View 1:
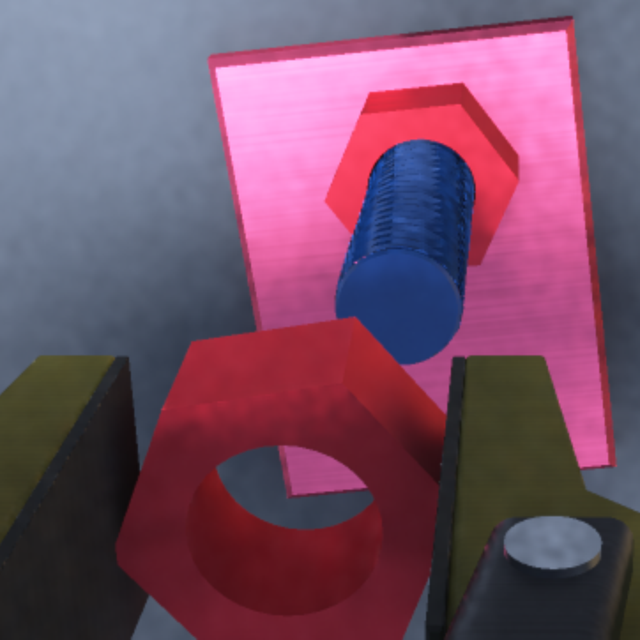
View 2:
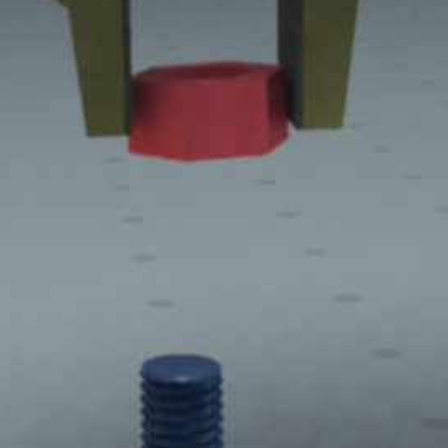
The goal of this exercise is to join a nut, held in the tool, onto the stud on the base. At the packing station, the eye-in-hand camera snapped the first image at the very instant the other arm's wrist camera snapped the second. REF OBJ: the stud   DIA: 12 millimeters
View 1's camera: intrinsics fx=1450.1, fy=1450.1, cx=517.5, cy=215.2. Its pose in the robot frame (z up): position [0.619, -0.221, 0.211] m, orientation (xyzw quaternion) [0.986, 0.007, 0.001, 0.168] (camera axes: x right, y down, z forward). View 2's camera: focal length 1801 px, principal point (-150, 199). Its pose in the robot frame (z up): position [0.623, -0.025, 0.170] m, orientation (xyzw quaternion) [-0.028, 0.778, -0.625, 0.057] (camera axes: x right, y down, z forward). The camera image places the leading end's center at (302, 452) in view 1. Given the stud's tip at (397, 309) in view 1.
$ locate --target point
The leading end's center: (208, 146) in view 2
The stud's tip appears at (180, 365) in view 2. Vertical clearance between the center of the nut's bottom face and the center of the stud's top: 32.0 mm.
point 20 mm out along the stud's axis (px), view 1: (377, 410)
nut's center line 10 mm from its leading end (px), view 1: (284, 530)
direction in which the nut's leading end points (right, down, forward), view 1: [-0.03, -0.34, 0.94]
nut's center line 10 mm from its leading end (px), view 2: (205, 74)
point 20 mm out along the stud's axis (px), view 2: (178, 228)
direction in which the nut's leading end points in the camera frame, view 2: [0.08, 0.98, 0.20]
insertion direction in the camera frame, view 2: [0.05, 0.98, 0.21]
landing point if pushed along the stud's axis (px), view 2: (211, 371)
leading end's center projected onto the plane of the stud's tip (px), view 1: (352, 280)
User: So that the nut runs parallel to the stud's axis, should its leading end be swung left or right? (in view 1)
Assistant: right
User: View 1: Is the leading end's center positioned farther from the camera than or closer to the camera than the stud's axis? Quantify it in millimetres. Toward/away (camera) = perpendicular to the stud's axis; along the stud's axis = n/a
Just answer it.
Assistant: closer, 1.8 mm
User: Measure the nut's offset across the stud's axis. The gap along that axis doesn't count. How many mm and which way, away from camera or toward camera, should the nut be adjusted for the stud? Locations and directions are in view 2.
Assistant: 2.5 mm away from the camera.
